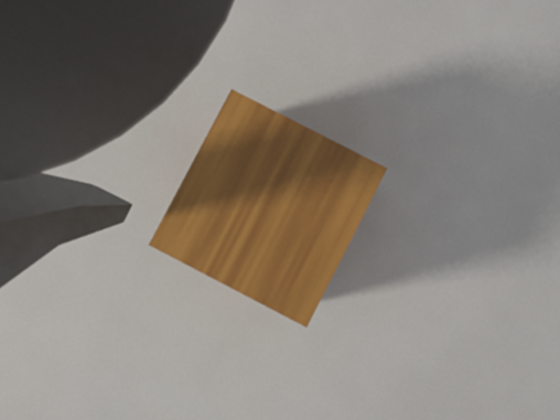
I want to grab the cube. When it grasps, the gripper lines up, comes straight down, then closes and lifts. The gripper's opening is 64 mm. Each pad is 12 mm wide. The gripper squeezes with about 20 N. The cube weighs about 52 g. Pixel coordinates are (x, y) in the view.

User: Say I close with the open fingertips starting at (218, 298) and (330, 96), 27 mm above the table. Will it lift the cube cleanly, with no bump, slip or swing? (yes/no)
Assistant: yes
